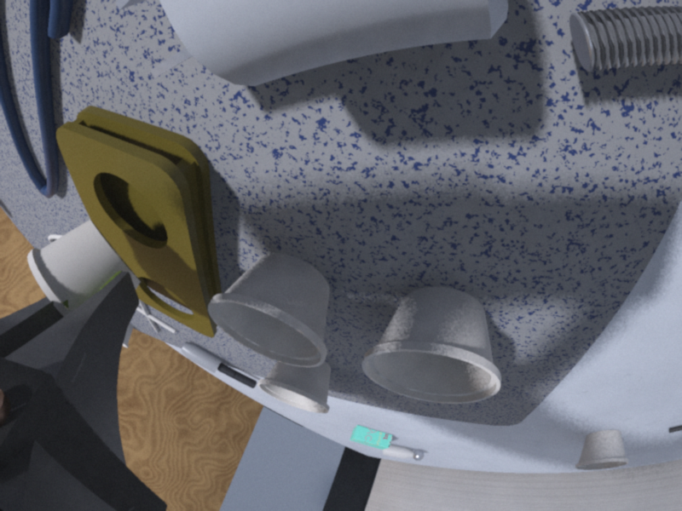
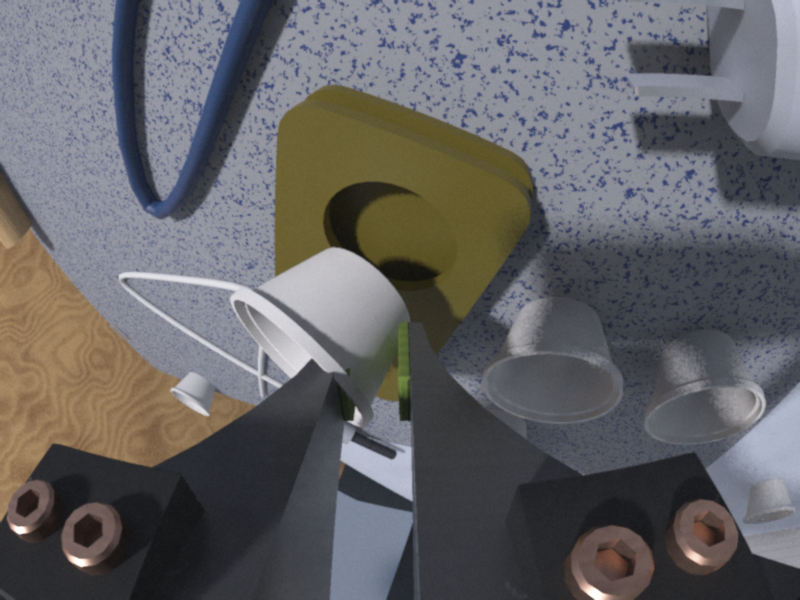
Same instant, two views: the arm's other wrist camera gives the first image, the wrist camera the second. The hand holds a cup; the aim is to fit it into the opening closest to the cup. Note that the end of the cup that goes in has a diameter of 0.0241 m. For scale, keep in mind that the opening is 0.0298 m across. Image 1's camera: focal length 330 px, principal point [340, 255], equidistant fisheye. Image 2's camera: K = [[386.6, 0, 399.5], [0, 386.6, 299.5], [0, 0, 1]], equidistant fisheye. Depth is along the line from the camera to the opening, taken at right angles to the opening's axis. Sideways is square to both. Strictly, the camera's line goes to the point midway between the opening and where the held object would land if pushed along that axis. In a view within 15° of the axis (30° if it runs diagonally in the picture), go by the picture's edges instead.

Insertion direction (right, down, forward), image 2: [0.31, -0.74, 0.60]
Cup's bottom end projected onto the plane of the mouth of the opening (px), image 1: [133, 228]
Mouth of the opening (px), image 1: [128, 213]
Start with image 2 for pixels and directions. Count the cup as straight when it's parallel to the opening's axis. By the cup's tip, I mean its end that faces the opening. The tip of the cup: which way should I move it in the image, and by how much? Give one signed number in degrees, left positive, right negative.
16.2°
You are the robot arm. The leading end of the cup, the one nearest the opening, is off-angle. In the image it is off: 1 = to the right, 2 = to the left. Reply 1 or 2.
1
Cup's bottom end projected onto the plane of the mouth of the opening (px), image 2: [378, 262]
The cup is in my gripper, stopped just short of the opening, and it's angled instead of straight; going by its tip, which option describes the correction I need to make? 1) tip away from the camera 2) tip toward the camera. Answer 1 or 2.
1
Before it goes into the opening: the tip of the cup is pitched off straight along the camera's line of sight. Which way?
Toward the lens
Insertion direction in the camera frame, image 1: [0.31, -0.74, 0.60]
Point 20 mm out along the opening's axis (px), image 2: [350, 314]
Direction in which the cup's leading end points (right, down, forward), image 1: [0.60, -0.66, 0.45]
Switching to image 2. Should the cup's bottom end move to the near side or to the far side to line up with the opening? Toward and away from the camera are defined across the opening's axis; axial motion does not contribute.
Near side
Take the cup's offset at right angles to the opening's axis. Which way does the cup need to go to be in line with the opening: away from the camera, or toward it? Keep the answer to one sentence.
It needs to go toward the camera.
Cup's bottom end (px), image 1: [115, 250]
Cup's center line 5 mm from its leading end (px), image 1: [103, 262]
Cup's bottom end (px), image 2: [363, 293]
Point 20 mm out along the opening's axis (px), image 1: [85, 265]
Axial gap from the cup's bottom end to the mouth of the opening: 9.5 mm
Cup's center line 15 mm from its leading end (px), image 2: [314, 344]
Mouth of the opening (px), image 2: [387, 241]
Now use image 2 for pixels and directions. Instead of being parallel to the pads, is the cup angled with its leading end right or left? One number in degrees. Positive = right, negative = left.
37.1
